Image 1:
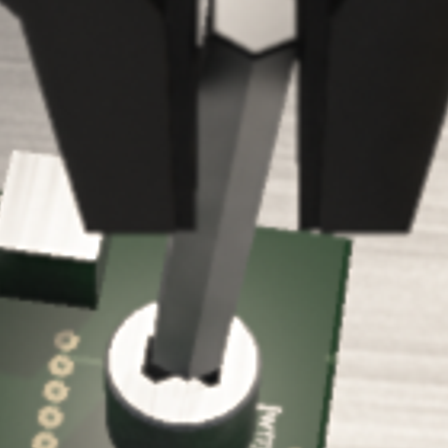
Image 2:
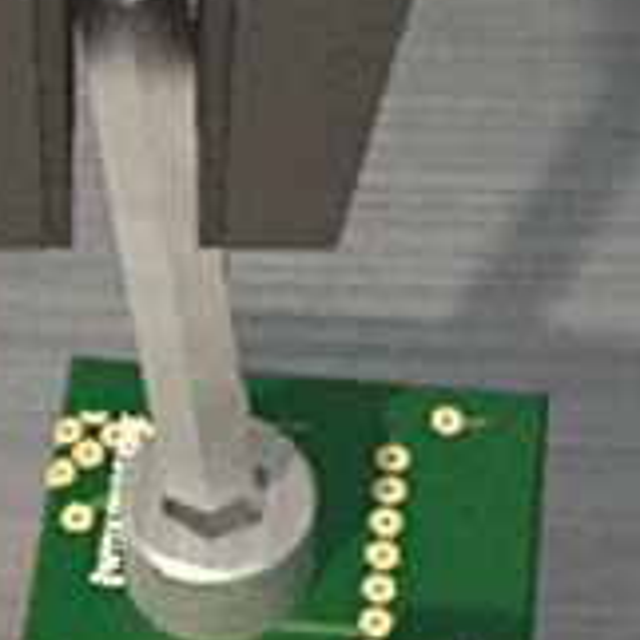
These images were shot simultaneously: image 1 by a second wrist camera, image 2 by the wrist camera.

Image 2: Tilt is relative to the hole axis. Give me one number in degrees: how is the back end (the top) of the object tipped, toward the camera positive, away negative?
-5.2°
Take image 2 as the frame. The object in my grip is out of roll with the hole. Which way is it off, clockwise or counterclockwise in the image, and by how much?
Counterclockwise, by 7.5°.
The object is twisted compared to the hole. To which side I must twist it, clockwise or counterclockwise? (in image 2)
Clockwise
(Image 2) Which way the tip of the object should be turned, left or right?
It should be turned to the left.
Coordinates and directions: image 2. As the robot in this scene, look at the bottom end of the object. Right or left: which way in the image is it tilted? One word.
right
